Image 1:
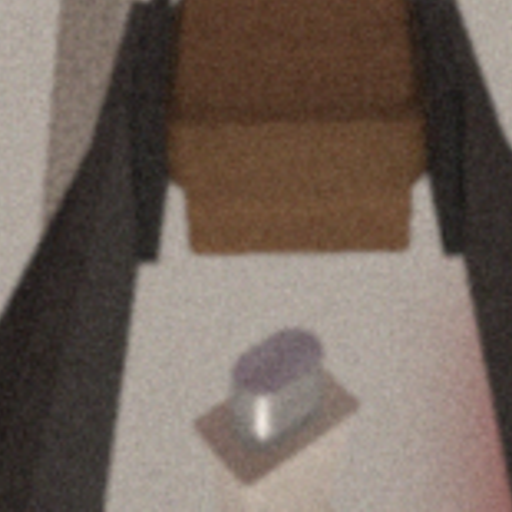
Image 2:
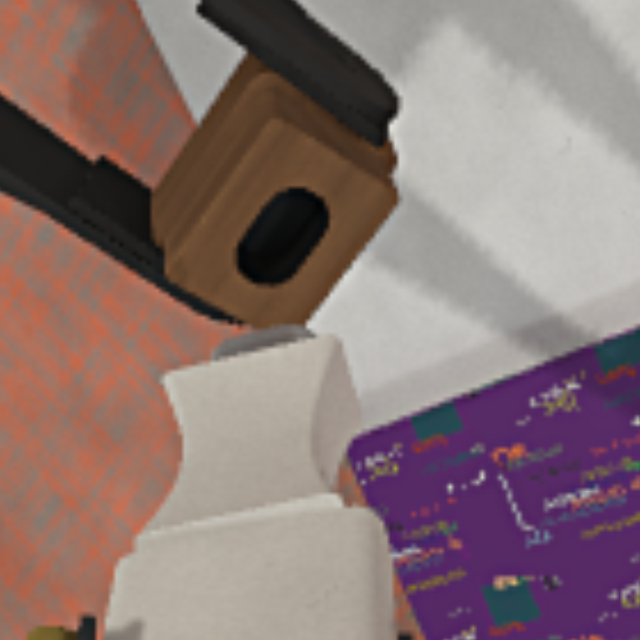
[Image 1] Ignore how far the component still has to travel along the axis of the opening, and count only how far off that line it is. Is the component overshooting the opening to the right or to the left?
left
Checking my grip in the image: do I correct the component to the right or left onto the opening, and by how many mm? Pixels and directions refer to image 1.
Right, 4 mm
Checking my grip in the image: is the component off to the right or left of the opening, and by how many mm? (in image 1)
Left, 4 mm
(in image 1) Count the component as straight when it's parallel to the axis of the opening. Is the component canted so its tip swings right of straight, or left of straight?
Right
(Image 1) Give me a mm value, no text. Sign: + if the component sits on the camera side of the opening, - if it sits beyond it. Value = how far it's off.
3
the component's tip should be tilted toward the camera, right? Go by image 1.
yes
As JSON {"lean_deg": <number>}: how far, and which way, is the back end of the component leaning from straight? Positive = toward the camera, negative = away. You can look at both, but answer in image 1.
{"lean_deg": 6}
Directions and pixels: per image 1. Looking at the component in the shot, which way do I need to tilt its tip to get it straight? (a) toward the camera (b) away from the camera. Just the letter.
a
